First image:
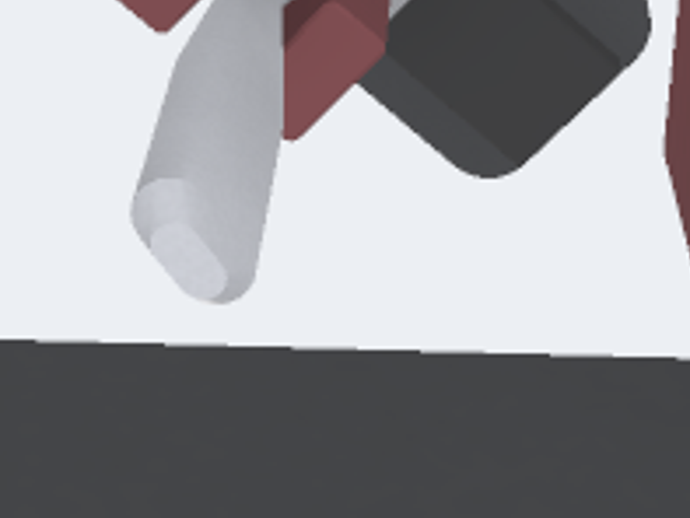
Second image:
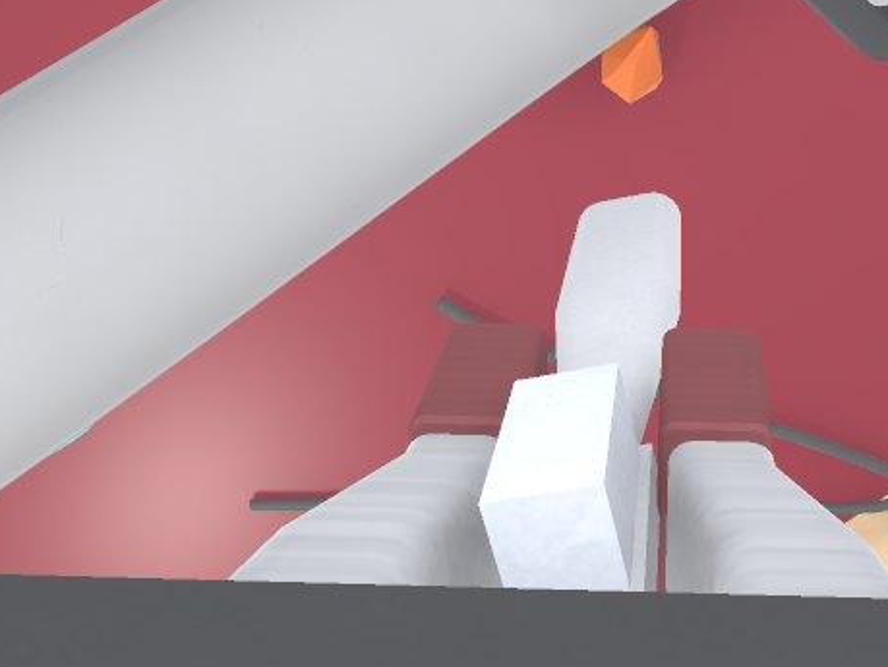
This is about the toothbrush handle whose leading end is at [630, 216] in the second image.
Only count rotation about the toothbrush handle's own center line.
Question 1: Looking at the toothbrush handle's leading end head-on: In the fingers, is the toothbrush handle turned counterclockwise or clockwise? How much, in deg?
clockwise, 12 degrees
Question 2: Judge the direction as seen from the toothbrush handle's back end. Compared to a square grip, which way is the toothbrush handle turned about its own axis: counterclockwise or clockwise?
counterclockwise
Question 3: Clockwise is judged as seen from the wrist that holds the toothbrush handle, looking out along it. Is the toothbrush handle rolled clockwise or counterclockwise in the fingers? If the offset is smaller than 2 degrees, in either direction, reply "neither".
counterclockwise
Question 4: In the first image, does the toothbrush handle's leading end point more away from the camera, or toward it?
toward
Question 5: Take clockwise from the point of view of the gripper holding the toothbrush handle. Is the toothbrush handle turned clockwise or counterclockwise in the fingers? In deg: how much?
counterclockwise, 12 degrees
